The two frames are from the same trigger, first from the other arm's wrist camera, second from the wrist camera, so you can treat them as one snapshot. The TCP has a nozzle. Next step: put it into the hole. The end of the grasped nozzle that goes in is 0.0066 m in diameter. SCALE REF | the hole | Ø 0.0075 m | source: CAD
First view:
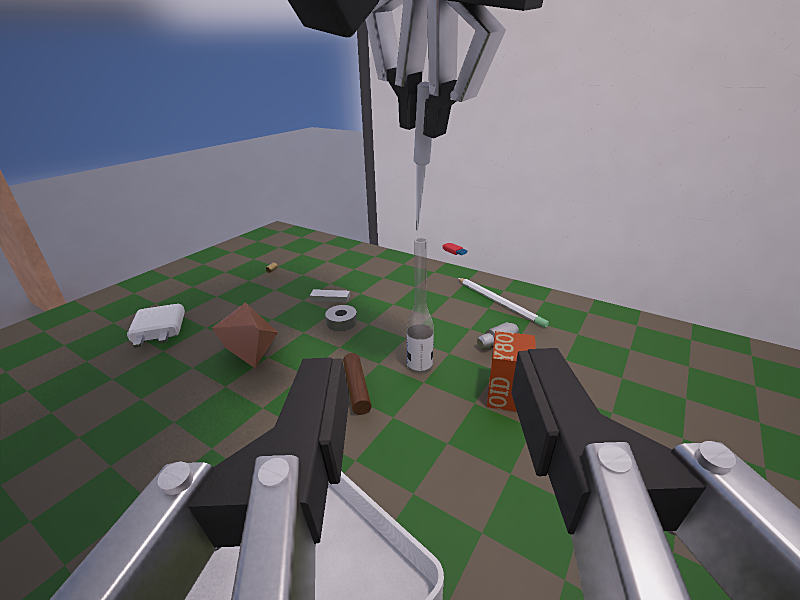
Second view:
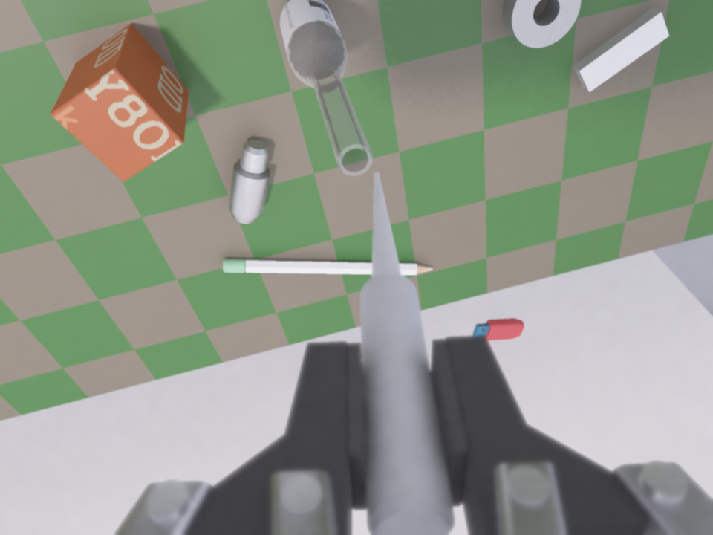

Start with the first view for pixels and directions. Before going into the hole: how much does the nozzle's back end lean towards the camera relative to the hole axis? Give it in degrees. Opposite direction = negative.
11
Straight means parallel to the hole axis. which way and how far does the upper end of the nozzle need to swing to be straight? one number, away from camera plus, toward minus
+11°
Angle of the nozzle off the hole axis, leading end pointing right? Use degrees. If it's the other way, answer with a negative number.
-3
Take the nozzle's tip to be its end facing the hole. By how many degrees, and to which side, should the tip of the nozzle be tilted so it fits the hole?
3° to the right
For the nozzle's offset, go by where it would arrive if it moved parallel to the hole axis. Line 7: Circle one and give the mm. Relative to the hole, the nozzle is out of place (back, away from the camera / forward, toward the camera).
Back, away from the camera, 3.8 mm
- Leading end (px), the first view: (417, 230)
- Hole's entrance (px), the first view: (420, 240)
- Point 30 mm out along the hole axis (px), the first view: (421, 201)
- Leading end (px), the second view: (376, 174)
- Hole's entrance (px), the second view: (355, 160)
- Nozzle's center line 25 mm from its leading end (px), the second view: (381, 220)
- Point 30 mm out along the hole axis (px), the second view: (377, 224)
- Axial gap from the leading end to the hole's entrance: 6.5 mm
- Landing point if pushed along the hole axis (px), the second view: (371, 161)
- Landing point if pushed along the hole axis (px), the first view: (417, 238)
